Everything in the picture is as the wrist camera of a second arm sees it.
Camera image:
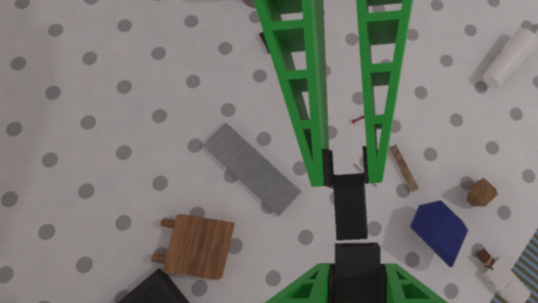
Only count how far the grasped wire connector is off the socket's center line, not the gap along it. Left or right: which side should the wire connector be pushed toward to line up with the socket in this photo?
right

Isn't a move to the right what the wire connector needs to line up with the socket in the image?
Yes

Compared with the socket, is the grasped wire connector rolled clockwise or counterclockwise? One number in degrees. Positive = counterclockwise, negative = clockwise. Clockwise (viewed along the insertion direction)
-9

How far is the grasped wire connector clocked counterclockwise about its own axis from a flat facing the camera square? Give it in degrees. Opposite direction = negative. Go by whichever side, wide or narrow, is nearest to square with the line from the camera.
-7

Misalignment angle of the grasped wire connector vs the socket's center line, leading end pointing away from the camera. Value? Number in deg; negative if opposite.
0

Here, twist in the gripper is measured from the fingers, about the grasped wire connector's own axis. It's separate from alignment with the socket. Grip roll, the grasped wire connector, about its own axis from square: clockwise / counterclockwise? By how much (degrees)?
0°

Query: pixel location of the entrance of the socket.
(357, 245)

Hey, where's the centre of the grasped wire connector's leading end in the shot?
(352, 238)

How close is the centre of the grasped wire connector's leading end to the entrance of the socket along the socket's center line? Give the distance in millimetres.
2.5 mm

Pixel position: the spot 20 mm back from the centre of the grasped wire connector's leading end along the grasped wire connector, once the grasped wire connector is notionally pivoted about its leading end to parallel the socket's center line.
(352, 186)

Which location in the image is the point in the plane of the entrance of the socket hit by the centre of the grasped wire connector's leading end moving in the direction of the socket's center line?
(352, 245)
